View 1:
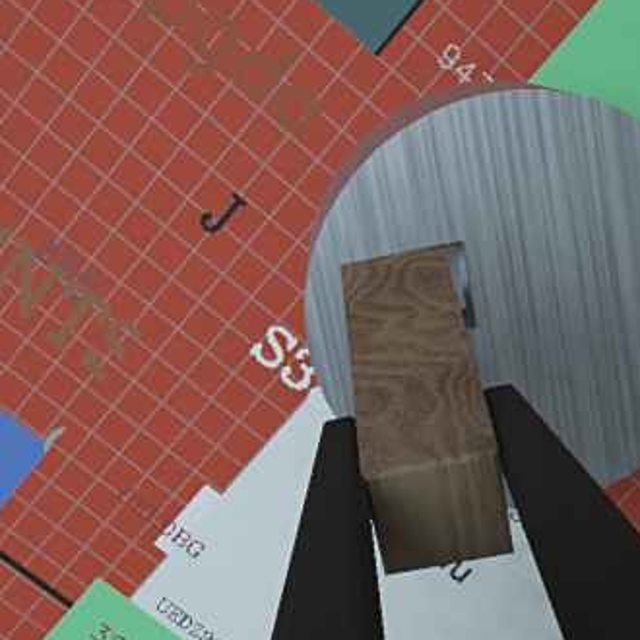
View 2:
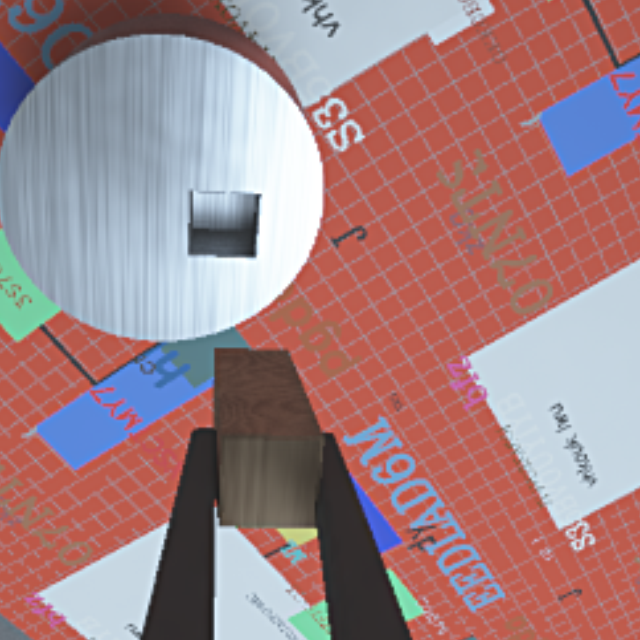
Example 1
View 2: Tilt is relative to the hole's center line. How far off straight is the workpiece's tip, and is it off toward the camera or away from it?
16°, away from the camera

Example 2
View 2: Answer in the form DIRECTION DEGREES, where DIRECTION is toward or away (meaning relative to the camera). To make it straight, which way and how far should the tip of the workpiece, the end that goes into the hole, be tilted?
toward 16

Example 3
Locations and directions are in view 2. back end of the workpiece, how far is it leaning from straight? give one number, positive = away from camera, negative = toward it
-16°

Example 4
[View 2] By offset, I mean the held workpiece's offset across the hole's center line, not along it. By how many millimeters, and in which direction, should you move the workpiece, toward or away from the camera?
15.7 mm toward the camera

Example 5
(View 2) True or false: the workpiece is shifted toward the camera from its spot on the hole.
False

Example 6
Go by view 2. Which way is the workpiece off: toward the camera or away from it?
Away from the camera, 15.7 mm.

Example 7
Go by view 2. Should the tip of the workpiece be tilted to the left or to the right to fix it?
The tip should be tilted to the right.

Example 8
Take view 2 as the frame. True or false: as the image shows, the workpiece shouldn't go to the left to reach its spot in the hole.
False

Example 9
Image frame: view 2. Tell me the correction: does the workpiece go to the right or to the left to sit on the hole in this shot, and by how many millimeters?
To the left, 6.4 millimeters
